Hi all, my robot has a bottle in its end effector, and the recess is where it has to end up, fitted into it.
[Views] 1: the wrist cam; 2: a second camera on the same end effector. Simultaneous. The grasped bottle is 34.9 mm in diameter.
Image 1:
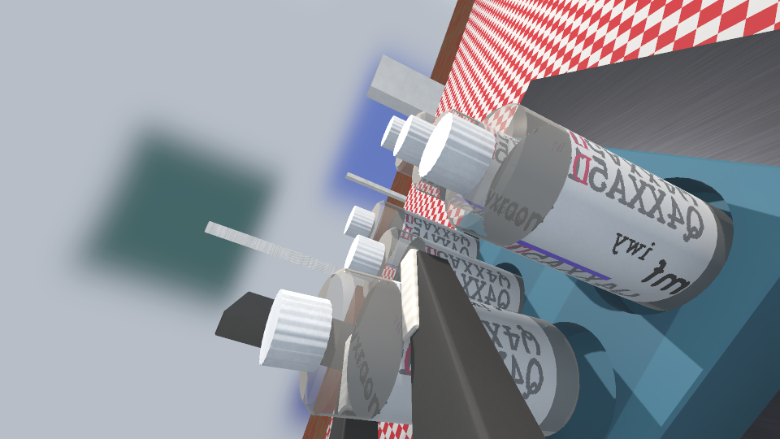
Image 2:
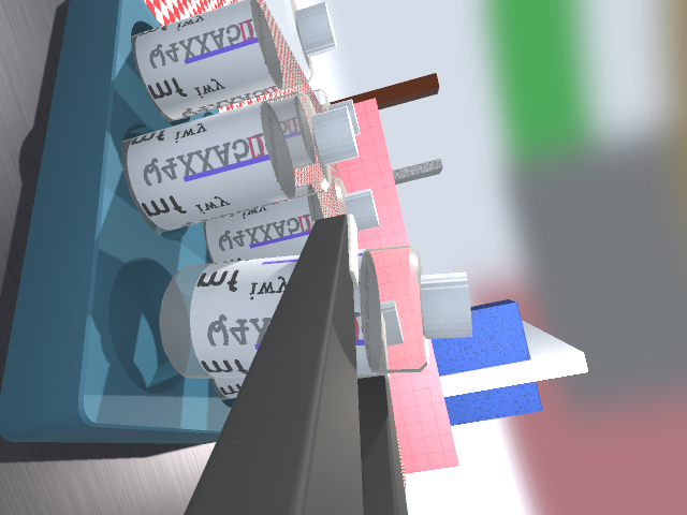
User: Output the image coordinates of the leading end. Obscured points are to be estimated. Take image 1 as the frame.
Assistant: (535, 374)
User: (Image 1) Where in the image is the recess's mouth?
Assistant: (557, 386)
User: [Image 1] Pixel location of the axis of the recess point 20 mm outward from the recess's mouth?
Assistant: (507, 369)
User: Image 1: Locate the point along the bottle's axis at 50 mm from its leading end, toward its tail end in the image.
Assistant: (398, 349)
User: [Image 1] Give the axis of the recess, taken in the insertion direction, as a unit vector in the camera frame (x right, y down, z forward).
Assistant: [0.91, 0.36, 0.23]
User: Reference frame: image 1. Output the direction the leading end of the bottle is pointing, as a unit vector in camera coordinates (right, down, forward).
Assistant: [0.89, 0.29, 0.36]
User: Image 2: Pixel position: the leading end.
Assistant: (190, 321)
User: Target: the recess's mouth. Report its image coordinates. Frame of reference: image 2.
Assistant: (155, 323)
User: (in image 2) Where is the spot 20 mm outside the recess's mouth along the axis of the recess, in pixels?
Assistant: (214, 310)
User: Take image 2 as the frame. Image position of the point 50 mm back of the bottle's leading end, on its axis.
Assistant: (345, 311)
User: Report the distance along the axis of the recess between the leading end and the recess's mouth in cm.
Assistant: 1.07 cm
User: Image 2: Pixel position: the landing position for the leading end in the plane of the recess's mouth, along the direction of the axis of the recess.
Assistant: (159, 327)
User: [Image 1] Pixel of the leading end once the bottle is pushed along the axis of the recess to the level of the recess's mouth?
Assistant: (562, 383)
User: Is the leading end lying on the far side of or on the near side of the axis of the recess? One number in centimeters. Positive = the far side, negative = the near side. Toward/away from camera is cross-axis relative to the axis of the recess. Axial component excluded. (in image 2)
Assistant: 0.15
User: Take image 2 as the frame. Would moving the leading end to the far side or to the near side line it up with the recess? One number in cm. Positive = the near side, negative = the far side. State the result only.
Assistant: 0.15
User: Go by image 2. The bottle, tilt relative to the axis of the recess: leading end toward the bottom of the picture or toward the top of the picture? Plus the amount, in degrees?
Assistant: up, 7.8°
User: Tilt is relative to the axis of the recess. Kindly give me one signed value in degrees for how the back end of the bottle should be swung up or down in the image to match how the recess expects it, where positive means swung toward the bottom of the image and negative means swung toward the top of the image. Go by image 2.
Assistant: -7.8°
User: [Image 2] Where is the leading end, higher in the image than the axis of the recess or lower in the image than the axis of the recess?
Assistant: lower
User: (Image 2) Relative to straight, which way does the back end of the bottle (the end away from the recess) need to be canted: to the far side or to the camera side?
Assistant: Far side
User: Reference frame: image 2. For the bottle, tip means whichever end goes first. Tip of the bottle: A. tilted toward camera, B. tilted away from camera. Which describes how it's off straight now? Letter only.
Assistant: B
